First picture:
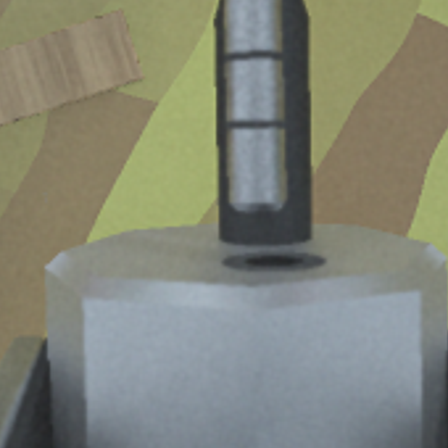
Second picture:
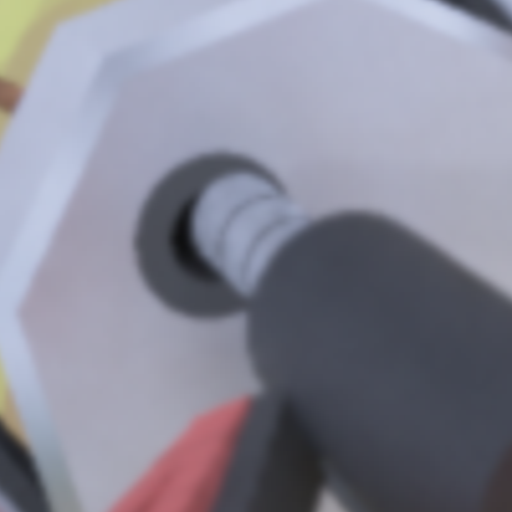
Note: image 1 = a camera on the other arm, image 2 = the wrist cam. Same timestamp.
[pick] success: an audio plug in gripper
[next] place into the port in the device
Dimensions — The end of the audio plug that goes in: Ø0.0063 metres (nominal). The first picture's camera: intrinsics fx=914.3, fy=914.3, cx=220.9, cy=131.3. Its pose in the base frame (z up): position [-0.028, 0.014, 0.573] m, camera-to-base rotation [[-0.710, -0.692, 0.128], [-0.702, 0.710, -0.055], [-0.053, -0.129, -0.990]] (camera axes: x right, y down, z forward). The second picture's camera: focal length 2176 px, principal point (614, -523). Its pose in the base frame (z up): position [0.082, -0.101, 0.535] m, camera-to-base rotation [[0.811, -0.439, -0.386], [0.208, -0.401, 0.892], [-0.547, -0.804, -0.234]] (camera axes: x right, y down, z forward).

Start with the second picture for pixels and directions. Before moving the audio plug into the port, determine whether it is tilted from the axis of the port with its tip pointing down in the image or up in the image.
up
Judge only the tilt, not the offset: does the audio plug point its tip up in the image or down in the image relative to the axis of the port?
up
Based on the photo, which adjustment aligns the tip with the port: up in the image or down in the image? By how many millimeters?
down, 2.1 mm
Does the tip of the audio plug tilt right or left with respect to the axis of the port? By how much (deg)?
left, 3.2°
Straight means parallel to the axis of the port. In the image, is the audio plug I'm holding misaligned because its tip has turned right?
No
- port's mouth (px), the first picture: (273, 261)
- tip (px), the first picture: (257, 210)
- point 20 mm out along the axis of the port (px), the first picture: (270, 84)
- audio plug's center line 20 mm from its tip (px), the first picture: (253, 31)
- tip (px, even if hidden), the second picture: (235, 217)
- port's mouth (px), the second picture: (215, 235)
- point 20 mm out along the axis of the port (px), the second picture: (264, 281)
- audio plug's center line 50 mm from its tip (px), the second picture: (453, 411)
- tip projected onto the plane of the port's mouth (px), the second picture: (221, 206)
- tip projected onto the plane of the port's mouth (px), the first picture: (259, 263)
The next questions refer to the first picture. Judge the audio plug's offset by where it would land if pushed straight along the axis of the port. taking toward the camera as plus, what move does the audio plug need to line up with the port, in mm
-1.3 mm
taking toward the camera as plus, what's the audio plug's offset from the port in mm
+1.3 mm
